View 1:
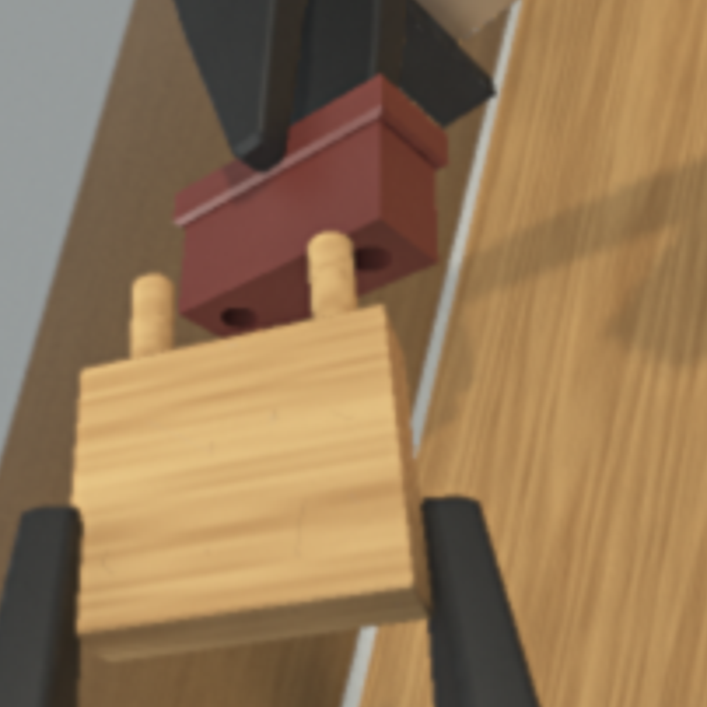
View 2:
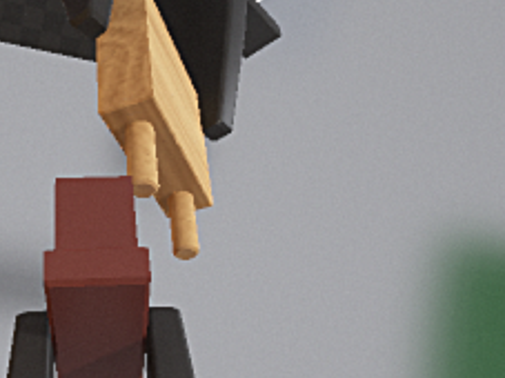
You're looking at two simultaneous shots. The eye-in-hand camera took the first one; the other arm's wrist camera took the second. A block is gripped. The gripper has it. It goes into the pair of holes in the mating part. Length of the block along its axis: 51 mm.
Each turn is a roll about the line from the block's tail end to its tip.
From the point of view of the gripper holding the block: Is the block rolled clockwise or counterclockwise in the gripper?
Counterclockwise
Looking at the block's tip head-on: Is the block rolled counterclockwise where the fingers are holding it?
No
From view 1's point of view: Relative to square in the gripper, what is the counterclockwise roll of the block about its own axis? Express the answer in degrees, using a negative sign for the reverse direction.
19
